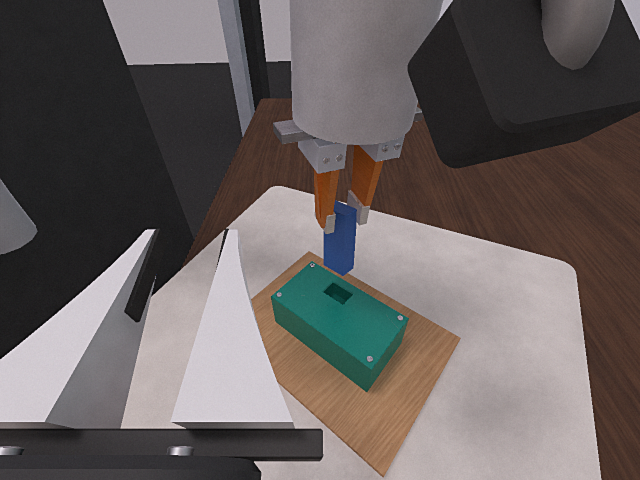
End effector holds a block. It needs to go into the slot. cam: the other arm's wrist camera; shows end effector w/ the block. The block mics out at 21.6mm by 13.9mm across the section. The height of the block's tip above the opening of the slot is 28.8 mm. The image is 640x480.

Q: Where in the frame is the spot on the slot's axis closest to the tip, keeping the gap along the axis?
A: (338, 270)
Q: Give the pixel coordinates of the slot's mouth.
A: (337, 292)
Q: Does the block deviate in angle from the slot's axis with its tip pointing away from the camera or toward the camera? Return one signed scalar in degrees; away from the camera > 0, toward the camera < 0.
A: -7
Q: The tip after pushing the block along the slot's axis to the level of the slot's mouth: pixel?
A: (337, 288)
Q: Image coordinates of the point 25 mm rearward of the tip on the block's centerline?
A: (339, 243)
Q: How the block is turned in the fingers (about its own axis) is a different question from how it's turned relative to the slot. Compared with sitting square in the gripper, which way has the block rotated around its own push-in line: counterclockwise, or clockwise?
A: It has rotated counterclockwise, by 25 degrees.
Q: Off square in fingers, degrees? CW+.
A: -25°
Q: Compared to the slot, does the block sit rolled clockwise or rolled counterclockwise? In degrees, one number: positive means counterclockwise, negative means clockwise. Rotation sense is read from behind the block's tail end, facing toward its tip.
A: -3
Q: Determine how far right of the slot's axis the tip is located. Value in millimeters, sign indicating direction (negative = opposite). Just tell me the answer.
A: -0.4
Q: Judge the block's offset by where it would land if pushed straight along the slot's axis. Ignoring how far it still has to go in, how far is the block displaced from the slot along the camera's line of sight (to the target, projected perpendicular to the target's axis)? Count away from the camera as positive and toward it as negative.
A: +4.5 mm
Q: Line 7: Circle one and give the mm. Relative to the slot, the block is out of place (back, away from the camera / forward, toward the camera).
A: Back, away from the camera, 4.5 mm
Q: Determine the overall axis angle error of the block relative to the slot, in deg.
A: 7
